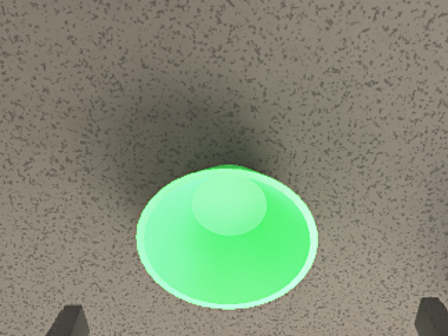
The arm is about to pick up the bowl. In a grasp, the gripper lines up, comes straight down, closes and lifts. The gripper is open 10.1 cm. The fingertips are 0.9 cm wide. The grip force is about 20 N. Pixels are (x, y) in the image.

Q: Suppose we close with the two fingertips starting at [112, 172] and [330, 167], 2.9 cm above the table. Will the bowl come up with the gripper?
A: No
